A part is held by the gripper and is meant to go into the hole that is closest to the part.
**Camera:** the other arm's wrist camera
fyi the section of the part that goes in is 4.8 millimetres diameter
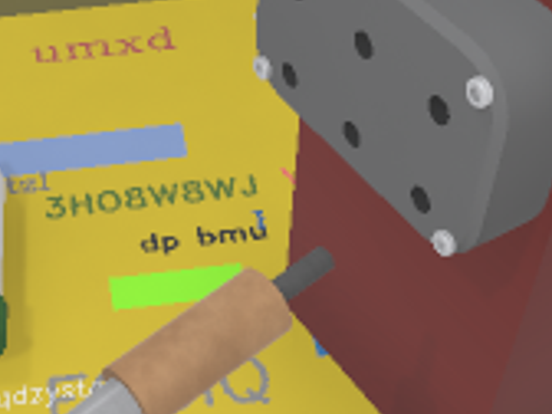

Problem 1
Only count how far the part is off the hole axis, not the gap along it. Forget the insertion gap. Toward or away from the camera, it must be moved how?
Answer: Toward the camera

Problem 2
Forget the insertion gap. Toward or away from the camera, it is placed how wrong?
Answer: Too far away from the camera

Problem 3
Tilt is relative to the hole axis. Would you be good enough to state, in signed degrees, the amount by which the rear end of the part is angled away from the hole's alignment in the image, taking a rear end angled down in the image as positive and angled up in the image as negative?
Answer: +9°

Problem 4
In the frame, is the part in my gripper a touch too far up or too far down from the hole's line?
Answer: down

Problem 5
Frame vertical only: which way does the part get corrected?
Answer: Toward the top

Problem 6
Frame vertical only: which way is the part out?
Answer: Toward the bottom
